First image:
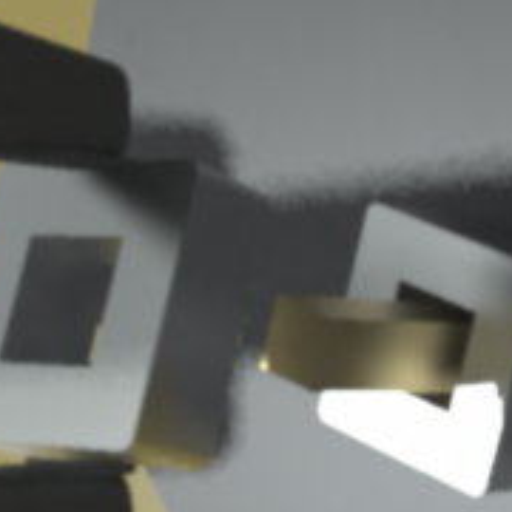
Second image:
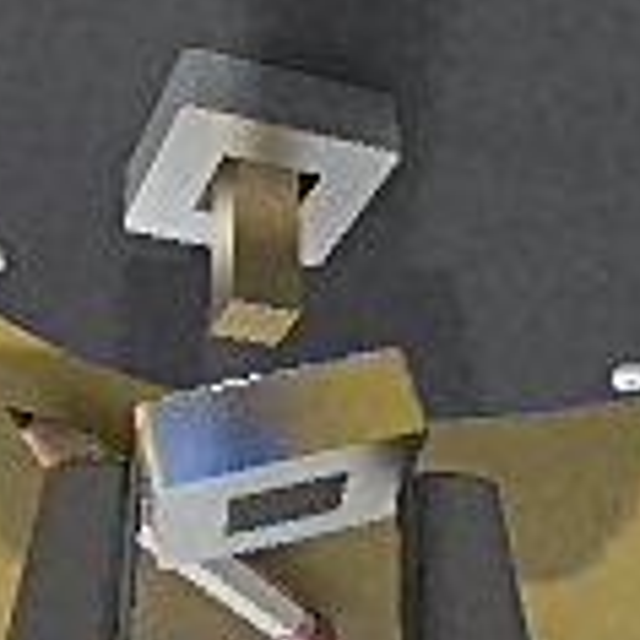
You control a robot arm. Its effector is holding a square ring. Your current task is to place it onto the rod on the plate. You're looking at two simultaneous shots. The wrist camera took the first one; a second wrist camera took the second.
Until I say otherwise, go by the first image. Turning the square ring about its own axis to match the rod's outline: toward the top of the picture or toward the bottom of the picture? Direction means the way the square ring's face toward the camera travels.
Down
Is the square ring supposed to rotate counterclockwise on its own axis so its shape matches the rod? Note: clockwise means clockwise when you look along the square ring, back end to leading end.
No
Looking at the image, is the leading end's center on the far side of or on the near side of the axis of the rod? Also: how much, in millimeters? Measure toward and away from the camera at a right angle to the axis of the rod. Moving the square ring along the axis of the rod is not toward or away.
3.1 mm to the far side
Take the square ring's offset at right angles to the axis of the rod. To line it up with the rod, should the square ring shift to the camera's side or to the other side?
the camera's side
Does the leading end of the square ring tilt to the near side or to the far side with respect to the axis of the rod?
Far side
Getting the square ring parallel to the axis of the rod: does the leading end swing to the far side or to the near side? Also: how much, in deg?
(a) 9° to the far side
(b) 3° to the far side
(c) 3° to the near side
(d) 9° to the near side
c
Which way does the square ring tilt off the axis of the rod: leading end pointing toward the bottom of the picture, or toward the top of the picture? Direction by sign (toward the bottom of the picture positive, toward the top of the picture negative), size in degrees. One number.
15
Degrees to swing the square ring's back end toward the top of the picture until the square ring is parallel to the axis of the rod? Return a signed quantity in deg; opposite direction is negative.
-15
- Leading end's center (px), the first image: [143, 327]
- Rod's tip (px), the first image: [295, 343]
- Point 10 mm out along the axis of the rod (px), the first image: [182, 340]
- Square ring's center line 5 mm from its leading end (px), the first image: [82, 307]
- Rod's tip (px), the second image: [254, 323]
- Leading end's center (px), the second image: [264, 424]
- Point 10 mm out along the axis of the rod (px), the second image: [252, 430]
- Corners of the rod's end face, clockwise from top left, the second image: [231, 300], [300, 313], [275, 345], [209, 333]
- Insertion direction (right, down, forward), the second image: [0.01, -0.83, 0.56]
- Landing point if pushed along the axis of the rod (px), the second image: [265, 305]
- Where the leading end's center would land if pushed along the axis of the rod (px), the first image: [267, 332]
